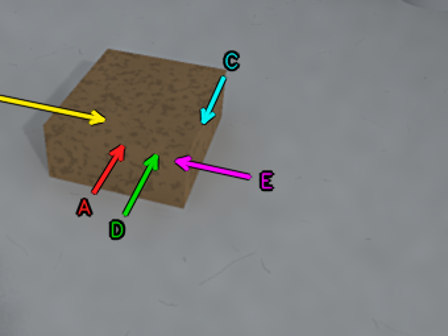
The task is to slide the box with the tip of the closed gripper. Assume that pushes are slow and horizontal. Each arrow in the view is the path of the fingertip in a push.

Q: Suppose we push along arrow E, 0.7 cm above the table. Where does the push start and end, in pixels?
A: From (248, 176) to (177, 161)

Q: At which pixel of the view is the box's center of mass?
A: (141, 120)

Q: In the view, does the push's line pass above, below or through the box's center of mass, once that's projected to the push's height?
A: Below it

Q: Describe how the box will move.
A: It slides, and turns clockwise by about 10° (seen from above).
